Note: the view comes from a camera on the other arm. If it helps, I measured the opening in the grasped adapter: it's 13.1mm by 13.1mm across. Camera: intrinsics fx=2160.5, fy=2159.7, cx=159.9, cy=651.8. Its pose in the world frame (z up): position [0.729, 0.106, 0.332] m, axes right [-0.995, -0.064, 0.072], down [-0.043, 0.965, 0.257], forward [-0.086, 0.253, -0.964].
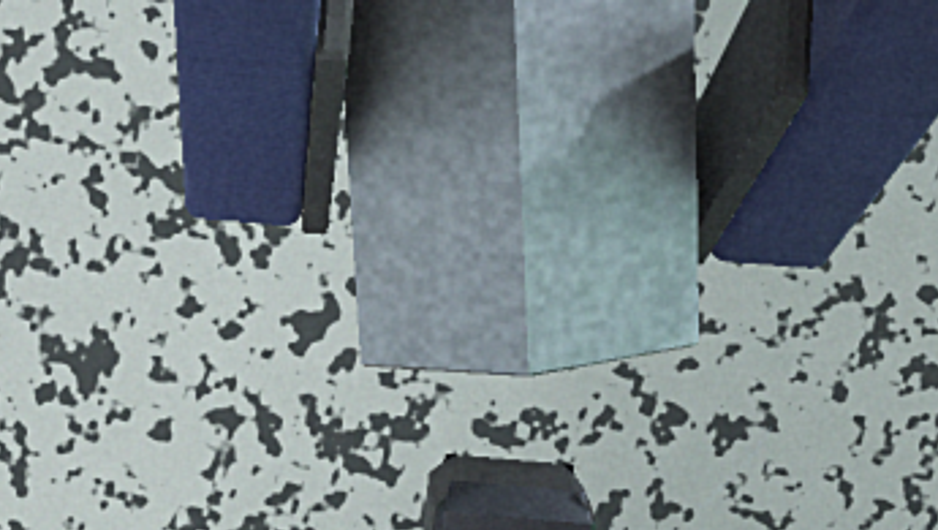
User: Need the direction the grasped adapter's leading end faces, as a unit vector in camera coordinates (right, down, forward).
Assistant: [0.09, 0.94, 0.32]

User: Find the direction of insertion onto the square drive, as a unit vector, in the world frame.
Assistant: [0.00, 1.00, -0.08]

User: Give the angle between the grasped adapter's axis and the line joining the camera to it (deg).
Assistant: 78.7

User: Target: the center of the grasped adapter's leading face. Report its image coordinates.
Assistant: (526, 338)

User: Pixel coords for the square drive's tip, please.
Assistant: (513, 472)

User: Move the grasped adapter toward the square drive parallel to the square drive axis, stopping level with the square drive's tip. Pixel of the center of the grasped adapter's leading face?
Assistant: (510, 465)

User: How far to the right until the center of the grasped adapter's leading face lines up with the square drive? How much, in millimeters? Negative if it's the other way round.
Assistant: 0.3

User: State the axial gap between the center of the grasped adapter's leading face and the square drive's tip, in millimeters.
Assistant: 10.4

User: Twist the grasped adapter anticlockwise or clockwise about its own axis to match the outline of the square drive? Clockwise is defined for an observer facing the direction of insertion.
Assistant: Anticlockwise

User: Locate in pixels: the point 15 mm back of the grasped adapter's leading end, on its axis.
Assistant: (519, 145)

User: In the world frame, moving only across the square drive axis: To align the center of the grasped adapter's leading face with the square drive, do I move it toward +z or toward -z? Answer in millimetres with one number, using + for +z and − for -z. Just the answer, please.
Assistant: 2.2

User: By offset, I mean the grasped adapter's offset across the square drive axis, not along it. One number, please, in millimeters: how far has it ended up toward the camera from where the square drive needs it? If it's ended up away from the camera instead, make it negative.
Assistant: -2.2 mm
